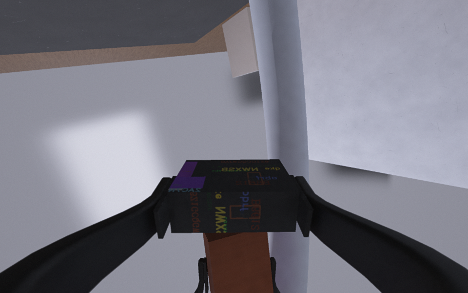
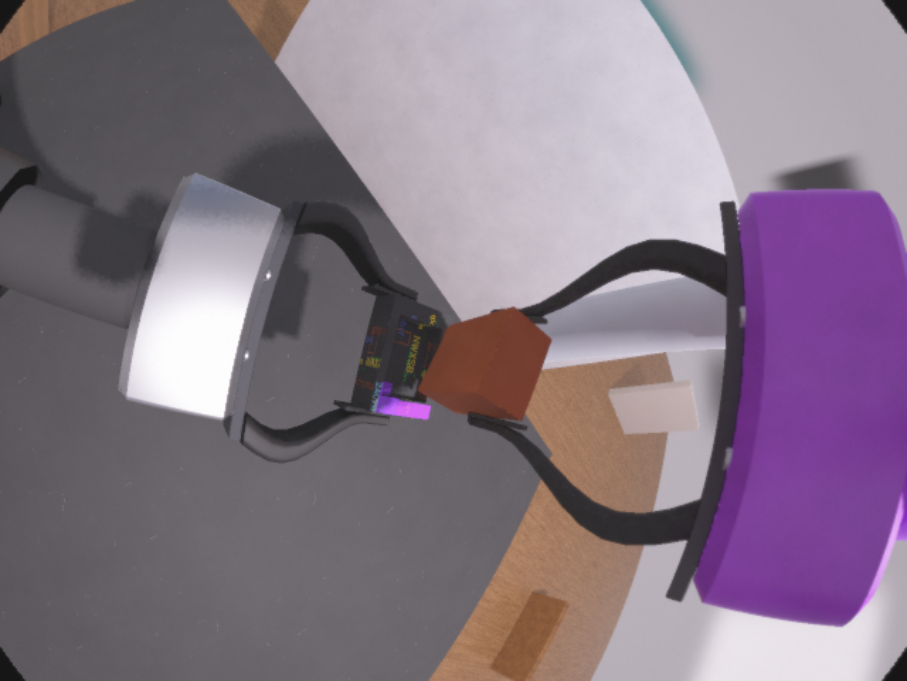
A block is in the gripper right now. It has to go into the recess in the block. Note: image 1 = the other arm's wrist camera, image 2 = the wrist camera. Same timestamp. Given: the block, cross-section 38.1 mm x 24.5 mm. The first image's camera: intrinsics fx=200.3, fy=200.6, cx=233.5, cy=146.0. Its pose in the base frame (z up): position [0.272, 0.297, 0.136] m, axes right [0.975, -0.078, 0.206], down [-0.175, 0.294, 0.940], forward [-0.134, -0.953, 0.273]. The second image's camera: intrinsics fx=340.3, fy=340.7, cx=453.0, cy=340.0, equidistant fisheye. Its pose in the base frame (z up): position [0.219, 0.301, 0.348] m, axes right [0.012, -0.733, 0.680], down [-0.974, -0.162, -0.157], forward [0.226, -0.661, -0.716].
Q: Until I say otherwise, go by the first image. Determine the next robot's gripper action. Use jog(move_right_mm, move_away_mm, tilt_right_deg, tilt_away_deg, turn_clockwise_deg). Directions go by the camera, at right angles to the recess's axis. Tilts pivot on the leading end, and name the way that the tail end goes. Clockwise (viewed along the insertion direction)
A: jog(0.2, -10.8, -6, 12, -18)

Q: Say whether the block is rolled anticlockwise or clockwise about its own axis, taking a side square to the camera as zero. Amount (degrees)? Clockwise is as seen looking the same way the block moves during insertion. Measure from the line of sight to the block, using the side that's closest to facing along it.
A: 15° clockwise

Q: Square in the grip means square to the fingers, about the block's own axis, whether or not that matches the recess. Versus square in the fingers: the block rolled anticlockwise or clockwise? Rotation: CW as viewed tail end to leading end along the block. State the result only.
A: clockwise
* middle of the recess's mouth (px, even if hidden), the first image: [232, 208]
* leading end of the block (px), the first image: [232, 225]
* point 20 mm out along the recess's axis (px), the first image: [233, 236]
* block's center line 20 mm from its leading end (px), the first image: [236, 253]
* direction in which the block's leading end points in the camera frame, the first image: [-0.11, -0.99, -0.08]
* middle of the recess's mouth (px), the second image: [413, 360]
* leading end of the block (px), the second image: [452, 369]
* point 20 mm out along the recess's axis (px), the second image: [436, 364]
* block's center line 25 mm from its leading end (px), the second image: [481, 366]
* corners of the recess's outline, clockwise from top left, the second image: [400, 314], [442, 329], [425, 403], [381, 395]
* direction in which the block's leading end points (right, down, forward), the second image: [-0.52, 0.11, 0.85]
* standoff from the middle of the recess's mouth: 20 mm
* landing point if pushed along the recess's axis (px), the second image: [428, 365]
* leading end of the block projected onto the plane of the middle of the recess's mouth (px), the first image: [232, 198]

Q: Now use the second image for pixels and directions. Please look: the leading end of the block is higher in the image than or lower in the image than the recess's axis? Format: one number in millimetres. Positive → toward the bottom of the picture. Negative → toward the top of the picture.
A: +1

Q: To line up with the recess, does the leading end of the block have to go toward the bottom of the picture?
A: no
